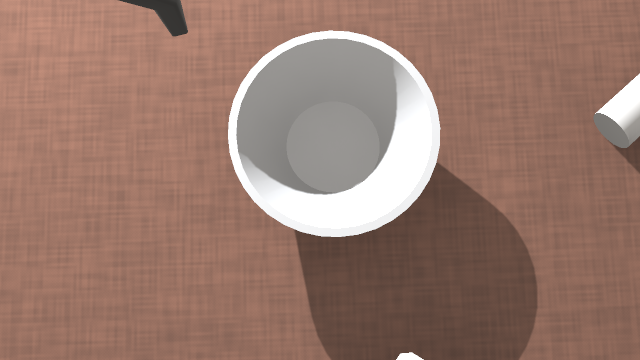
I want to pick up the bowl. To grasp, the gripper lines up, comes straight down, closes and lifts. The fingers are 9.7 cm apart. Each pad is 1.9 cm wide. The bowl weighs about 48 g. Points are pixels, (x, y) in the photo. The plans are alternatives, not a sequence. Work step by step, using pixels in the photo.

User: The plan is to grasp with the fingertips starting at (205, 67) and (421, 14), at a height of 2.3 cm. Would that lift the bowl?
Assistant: Way in: clear.
The fingers overlap it by 0.8 cm from their tips.
They meet a corner or a slope.
That's too steep for friction to hold.
Answer: No

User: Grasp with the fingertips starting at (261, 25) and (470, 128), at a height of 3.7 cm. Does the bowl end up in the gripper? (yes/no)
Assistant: Way in: clear.
Between the pads: nothing. They close 0.6 cm short of it.
Answer: no

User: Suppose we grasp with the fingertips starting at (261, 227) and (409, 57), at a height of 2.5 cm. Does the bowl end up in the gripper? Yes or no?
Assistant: Way in: clear.
The fingers overlap it by 0.6 cm from their tips.
Width at the pads: 8.8 cm
Once gripped, the pads press on it head-on.
Weight: about 48 g
Center of mass: (333, 141), 0.3 cm horizontally from the middle of where it's gripped
The pads can hold that.
Answer: Yes

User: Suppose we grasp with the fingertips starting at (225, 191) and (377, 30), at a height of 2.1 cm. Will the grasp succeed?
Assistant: Way in: clear.
The fingers overlap it by 1.1 cm from their tips.
Width at the pads: 8.5 cm
Once gripped, the pads press on it about 5° from head-on.
Weight: about 48 g
Center of mass: (333, 141), 1.9 cm horizontally from the middle of where it's gripped
The pads can hold that.
Answer: Yes.

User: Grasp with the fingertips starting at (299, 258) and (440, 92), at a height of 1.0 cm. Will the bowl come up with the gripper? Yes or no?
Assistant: Way in: clear.
The fingers overlap it by 2.1 cm from their tips.
Width at the pads: 8.3 cm
Once gripped, the pads press on it about 10° from head-on.
Weight: about 48 g
Center of mass: (333, 141), 2.3 cm horizontally from the middle of where it's gripped
The pads can hold that.
Answer: Yes

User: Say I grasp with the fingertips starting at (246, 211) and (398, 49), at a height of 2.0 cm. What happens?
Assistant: Way in: clear.
The fingers overlap it by 1.1 cm from their tips.
Width at the pads: 8.7 cm
Once gripped, the pads press on it head-on.
Weight: about 48 g
Center of mass: (333, 141), 0.6 cm horizontally from the middle of where it's gripped
The pads can hold that.
Answer: It's held firmly, and lifts cleanly.

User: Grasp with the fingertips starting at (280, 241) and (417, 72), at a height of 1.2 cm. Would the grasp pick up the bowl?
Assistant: Way in: clear.
The fingers overlap it by 2.0 cm from their tips.
Width at the pads: 8.7 cm
Once gripped, the pads press on it about 10° from head-on.
Weight: about 48 g
Center of mass: (333, 141), 1.0 cm horizontally from the middle of where it's gripped
The pads can hold that.
Answer: Yes.

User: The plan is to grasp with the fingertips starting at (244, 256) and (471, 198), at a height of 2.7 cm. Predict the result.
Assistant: Way in: clear.
The fingers overlap it by 0.4 cm from their tips.
They meet a corner or a slope.
That's too steep for friction to hold.
Answer: It slips out as the fingers close.
